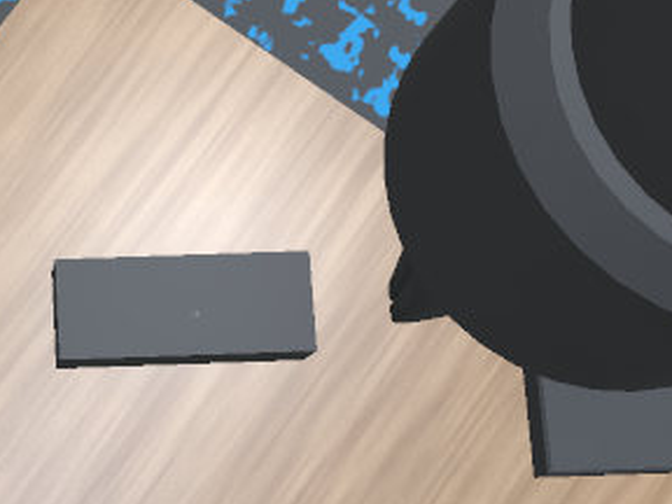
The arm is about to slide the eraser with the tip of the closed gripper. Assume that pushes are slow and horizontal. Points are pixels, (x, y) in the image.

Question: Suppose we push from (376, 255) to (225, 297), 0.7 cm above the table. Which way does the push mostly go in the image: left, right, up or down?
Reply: left

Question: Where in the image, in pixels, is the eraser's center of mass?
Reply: (180, 310)

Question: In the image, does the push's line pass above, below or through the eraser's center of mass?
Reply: Through it

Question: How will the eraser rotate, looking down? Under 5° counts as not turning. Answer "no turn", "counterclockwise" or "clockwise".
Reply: no turn
